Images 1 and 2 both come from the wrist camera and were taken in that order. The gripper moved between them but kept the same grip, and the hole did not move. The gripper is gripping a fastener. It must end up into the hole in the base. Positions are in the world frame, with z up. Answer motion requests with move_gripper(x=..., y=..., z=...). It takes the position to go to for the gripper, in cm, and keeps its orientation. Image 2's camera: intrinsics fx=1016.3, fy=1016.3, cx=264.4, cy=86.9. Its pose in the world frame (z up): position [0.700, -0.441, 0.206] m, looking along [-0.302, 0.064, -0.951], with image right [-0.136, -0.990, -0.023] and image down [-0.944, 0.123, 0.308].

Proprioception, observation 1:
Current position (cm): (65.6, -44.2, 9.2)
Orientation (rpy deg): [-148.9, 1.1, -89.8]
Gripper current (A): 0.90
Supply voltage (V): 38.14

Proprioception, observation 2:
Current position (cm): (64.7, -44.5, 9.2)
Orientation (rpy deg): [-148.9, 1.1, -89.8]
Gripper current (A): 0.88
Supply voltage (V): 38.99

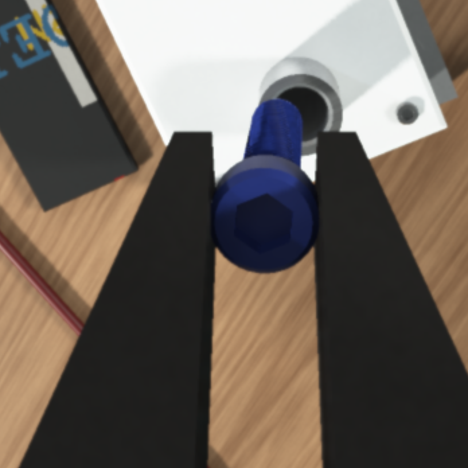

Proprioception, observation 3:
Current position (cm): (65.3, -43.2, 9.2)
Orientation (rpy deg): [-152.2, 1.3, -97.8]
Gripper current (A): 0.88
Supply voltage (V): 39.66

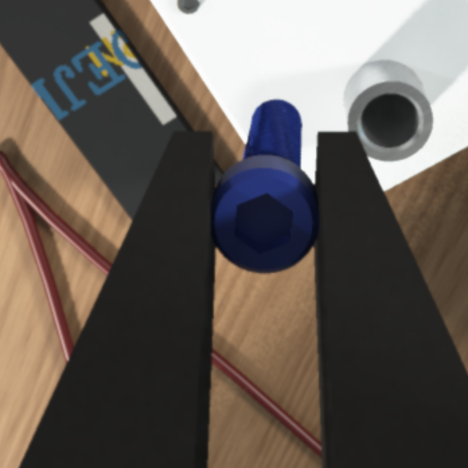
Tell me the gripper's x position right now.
65.3
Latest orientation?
[-152.2, 1.3, -97.8]
